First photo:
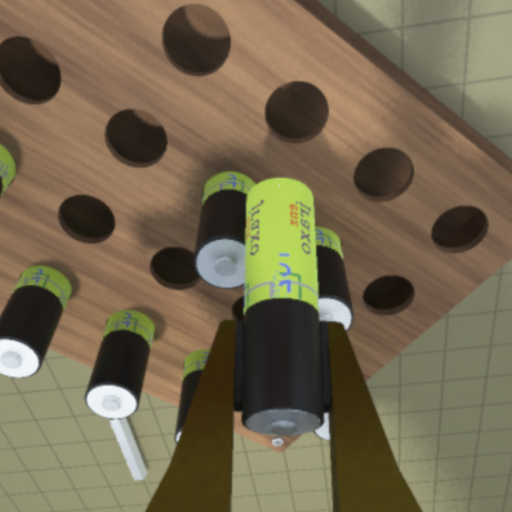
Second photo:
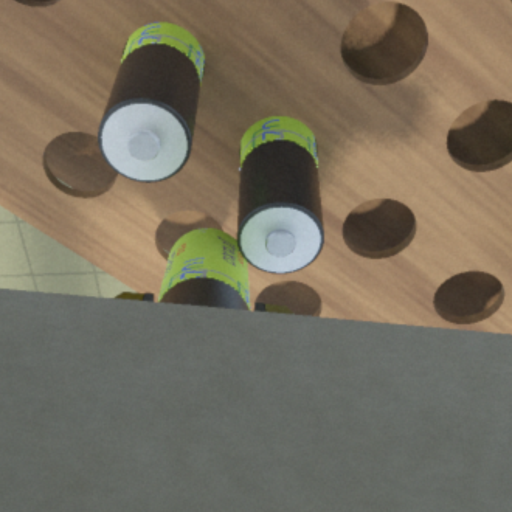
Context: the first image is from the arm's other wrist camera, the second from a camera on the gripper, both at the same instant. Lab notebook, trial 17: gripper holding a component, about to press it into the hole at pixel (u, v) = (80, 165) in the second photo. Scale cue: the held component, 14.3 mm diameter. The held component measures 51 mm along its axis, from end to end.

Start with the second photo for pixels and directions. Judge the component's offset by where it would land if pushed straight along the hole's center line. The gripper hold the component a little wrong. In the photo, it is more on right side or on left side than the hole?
Right side

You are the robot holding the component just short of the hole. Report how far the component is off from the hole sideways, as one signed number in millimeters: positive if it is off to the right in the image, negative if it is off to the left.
+27.2 mm

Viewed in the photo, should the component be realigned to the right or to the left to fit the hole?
Left

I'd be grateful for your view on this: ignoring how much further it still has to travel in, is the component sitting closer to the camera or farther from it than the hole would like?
farther

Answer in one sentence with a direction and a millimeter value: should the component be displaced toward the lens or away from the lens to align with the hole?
It should be displaced 0.8 mm toward the lens.

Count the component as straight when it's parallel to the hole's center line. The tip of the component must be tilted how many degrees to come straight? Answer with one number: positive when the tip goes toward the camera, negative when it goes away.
+20°

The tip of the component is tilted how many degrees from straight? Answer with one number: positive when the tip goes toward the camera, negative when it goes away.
-20°

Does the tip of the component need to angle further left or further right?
Further left
